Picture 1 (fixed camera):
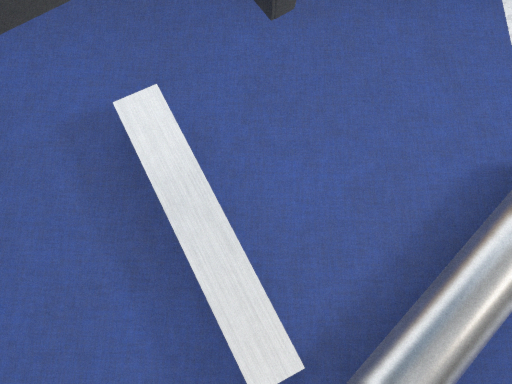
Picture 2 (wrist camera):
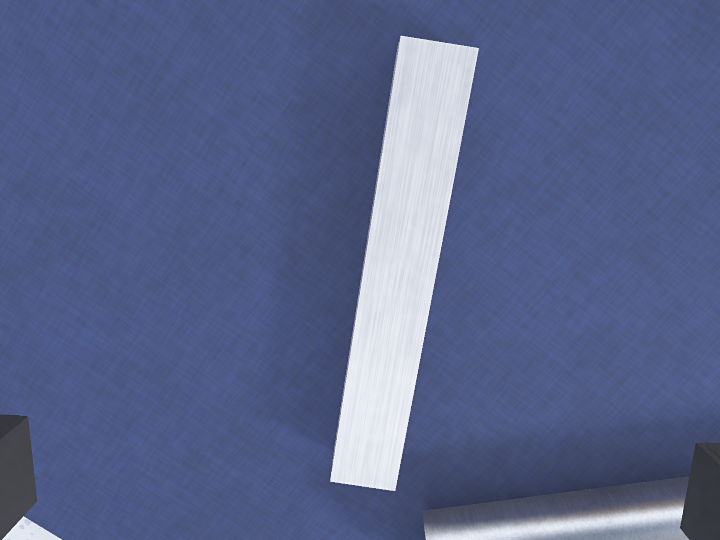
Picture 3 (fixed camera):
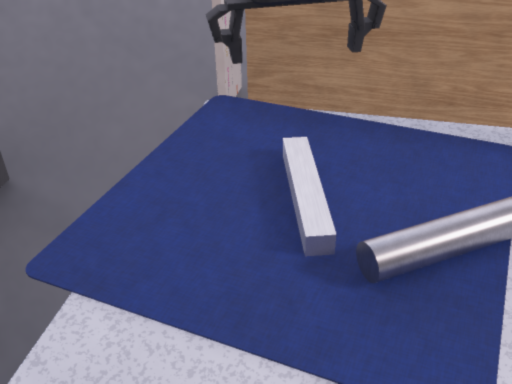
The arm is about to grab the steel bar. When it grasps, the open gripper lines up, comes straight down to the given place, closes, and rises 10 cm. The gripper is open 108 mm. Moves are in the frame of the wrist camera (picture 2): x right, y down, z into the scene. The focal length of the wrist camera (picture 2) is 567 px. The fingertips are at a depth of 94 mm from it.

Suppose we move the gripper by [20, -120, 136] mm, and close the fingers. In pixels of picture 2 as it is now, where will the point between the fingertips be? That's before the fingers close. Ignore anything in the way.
[407, 56]

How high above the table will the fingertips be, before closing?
12 mm

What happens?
It swings in the fingers, since they grip too far from its center of mass.

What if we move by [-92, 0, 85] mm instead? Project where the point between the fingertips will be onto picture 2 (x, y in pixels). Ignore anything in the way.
[67, 376]

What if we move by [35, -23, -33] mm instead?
[688, 372]

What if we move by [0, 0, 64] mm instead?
[358, 389]
